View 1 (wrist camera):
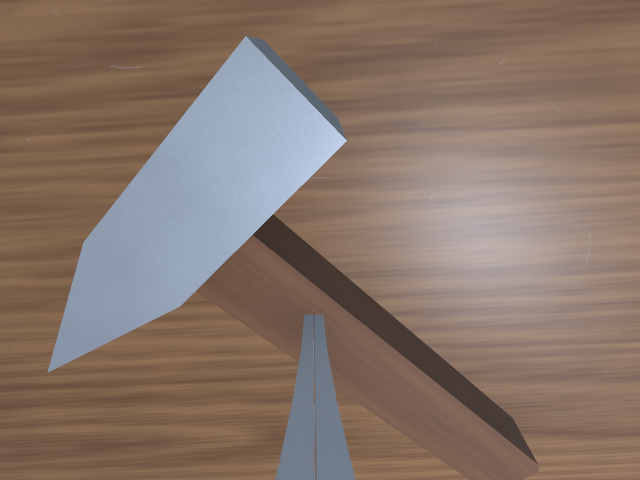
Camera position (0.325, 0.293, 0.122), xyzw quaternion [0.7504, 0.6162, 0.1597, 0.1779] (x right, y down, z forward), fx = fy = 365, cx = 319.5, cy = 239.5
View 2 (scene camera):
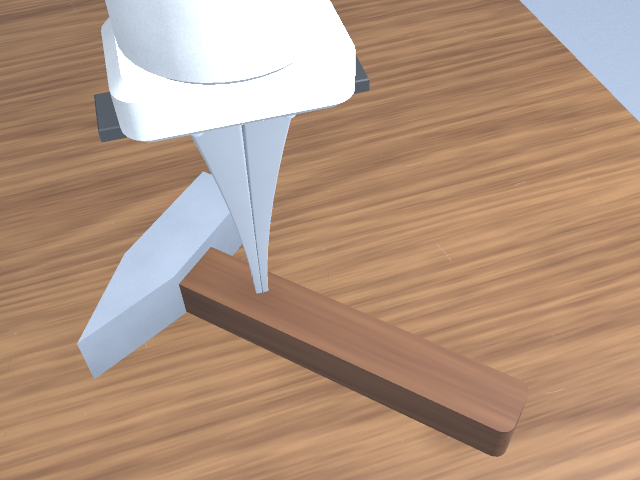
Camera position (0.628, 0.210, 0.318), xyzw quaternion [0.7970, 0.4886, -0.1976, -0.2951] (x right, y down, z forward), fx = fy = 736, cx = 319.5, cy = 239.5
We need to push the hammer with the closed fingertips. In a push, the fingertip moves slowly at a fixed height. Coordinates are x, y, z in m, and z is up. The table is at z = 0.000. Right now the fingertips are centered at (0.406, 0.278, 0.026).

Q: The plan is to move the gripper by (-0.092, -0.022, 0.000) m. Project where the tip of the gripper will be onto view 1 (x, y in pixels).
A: (140, 35)

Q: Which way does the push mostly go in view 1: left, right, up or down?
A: up

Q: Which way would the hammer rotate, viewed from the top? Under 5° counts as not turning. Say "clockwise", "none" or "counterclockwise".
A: counterclockwise

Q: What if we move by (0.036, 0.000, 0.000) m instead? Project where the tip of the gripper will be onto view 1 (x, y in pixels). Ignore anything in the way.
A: (332, 396)

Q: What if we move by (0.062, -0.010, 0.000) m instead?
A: (320, 442)

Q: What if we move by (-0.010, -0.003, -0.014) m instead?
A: (301, 280)
